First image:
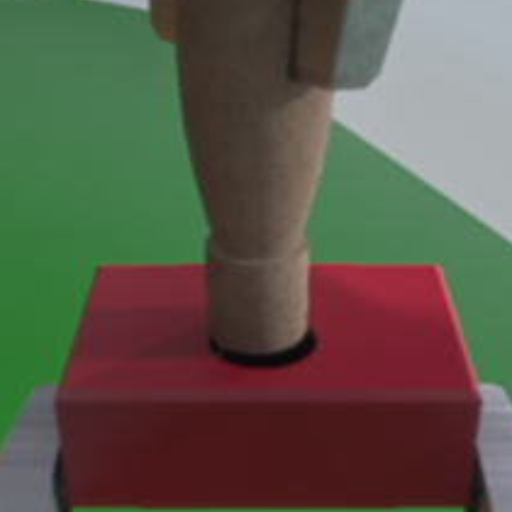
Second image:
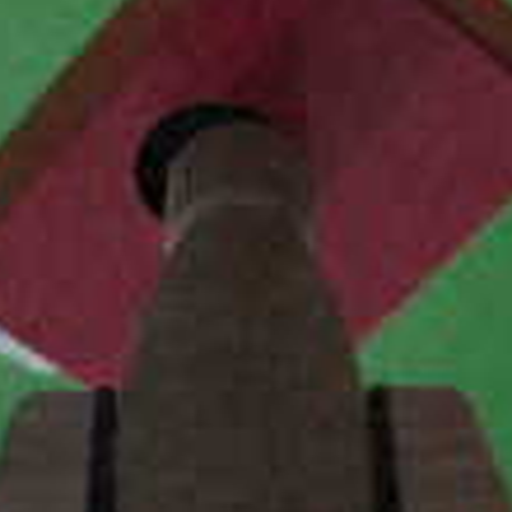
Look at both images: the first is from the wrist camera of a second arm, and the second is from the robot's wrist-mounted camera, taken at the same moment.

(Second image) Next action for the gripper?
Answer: Shift the gripped part 2.2 mm left and 0.8 mm towards the camera. Then slide it straight in.
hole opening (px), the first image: [262, 340]
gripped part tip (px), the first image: [256, 329]
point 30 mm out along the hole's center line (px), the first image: [261, 87]
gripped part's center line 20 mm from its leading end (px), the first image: [256, 168]
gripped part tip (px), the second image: [239, 182]
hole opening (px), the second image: [212, 172]
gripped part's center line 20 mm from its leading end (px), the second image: [241, 319]
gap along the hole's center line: 0.2 mm
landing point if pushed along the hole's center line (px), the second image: [239, 180]
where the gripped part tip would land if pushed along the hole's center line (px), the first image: [256, 330]
